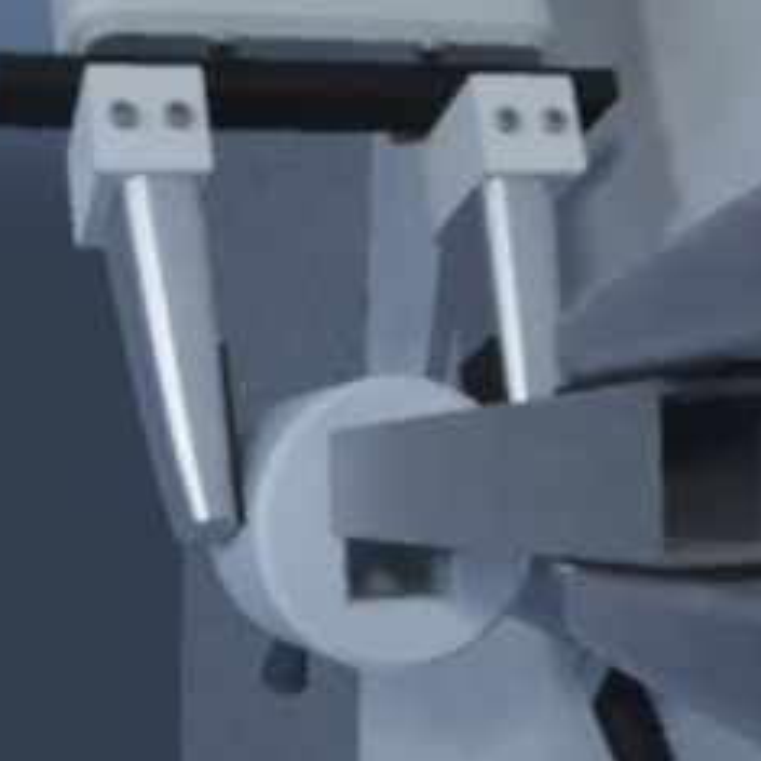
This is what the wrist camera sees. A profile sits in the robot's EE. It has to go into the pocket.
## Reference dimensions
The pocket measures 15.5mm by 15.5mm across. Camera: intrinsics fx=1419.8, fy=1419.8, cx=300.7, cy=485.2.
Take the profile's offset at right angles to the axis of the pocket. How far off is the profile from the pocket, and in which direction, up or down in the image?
8.8 mm up
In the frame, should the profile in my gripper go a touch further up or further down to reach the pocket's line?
down
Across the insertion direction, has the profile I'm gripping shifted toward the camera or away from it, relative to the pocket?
It has shifted toward the camera.
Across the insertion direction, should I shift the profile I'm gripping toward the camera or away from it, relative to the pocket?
I should shift it away from the camera.
